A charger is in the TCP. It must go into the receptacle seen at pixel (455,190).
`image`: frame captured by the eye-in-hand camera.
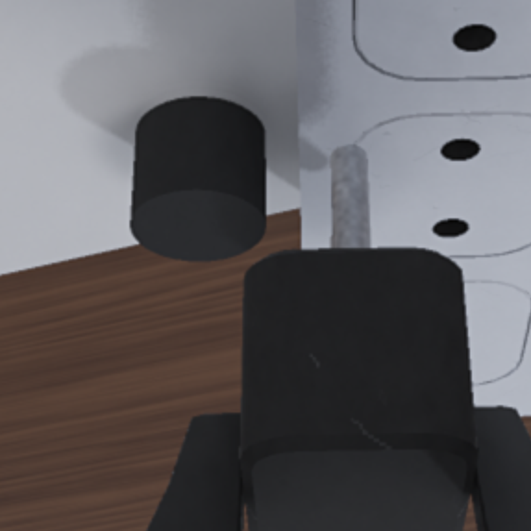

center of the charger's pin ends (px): [348, 195]
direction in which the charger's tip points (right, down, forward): [-0.02, -0.80, 0.60]
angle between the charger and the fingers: 29°
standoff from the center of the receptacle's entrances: 7 mm
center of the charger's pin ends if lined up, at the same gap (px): [460, 237]
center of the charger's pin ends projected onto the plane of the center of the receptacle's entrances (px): [345, 147]
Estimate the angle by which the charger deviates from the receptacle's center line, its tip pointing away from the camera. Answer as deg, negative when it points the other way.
-1
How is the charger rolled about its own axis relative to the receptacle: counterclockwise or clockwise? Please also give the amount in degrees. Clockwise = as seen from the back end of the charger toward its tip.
0°
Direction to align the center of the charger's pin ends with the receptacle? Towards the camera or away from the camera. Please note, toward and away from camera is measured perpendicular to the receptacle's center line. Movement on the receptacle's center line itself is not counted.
away
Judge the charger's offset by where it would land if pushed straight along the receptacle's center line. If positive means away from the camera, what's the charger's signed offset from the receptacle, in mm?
-12 mm
